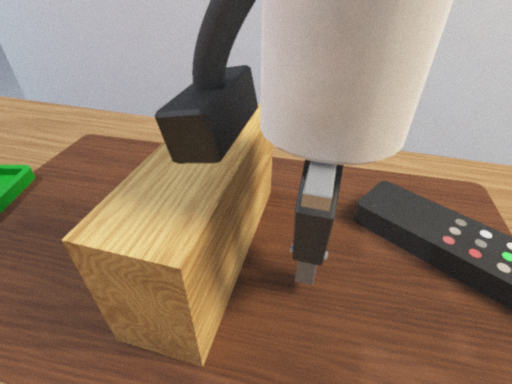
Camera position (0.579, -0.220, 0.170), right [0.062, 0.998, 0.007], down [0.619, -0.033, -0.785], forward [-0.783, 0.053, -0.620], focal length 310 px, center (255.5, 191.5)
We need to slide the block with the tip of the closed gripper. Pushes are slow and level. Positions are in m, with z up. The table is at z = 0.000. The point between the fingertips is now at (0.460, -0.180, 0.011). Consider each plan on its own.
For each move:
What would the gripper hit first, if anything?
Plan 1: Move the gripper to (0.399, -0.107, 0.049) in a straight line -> Nothing
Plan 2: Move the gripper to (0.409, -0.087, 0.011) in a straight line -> The remote
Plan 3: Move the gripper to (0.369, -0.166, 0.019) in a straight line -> Nothing
